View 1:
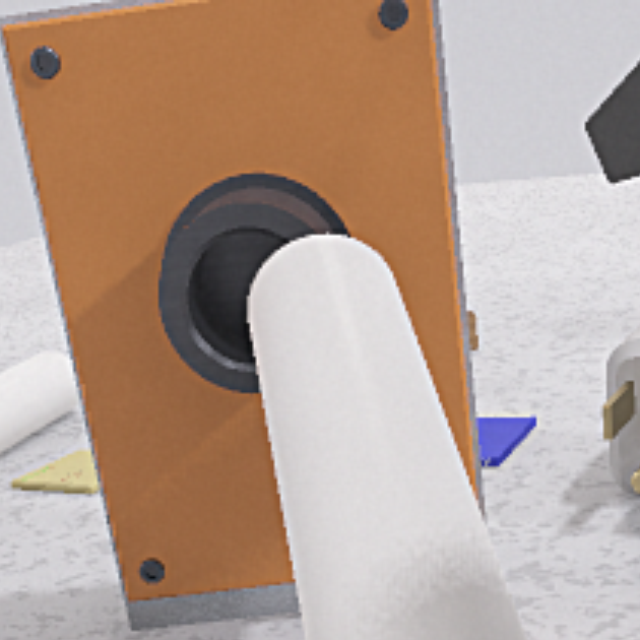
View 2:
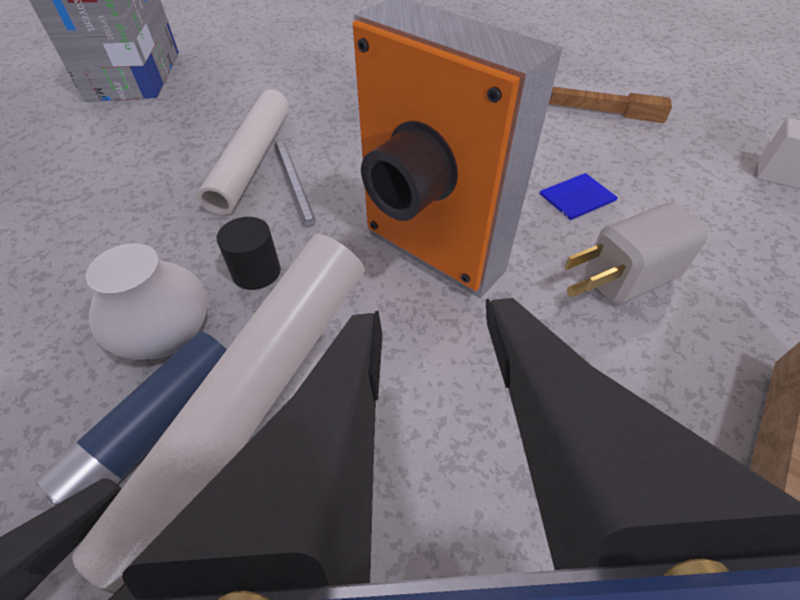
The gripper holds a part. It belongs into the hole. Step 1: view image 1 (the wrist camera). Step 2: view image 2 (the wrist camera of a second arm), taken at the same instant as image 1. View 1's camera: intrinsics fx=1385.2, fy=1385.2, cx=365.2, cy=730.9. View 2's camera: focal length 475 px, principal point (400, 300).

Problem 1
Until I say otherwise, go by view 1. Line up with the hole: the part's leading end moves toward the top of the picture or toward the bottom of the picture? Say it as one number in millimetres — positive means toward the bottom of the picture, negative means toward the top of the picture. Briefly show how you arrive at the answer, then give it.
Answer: Tip at (323, 308), hole at (251, 300)
Gap along the axis ≈ 36.7 mm
Pushed straight in, it lands at (332, 259)
Its miss has a component of 41.7 px toward the top of the picture
Scale that way ≈ 7.32 px/mm
Offset = 41.7 / 7.32 = 5.7 mm
So: +5.7
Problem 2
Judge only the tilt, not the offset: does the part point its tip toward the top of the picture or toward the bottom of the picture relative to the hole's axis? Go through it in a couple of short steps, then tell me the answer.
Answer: Tip at (323, 308)
50 mm back along its center line: (389, 550)
If it were straight, that would be at (303, 419)
The difference has a component of 138.9 px toward the bottom of the picture
At about 11.02 px/mm, that's 138.9 / 11.02 = 12.6 mm
Its back end leans asin(12.6 / 50) = 15° that way, so its tip points toward the top of the picture
So: Up
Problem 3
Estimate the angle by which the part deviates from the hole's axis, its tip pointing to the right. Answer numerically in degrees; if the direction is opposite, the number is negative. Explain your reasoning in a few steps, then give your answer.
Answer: Tip at (323, 308)
50 mm back along its center line: (389, 550)
If it were straight, that would be at (303, 419)
The difference has a component of 84.9 px to the right
At about 11.36 px/mm, that's 84.9 / 11.36 = 7.5 mm
Its back end leans asin(7.5 / 50) = 9° that way, so its tip points to the left
So: -9
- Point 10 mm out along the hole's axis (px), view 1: (245, 314)
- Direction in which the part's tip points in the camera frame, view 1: [-0.14, -0.66, 0.73]
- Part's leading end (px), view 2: (338, 254)
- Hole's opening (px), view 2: (389, 187)
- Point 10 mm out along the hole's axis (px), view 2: (369, 202)
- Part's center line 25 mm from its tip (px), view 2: (287, 325)
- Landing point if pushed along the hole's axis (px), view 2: (417, 192)
